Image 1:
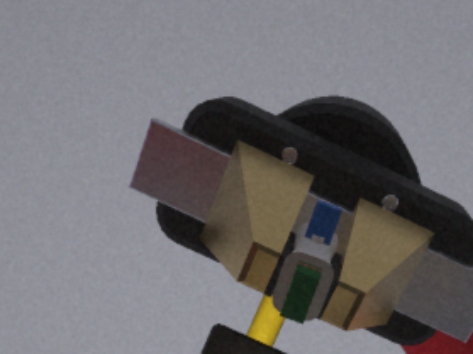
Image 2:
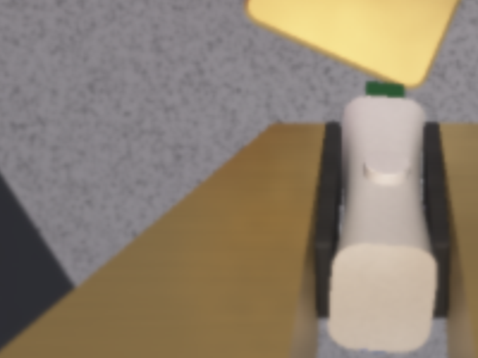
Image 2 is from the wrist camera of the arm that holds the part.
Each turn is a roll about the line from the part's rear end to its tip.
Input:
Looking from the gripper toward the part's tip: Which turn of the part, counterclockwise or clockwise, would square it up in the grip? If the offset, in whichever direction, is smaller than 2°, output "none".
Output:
counterclockwise
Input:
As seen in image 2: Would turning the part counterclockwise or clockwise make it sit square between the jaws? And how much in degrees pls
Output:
5° counterclockwise
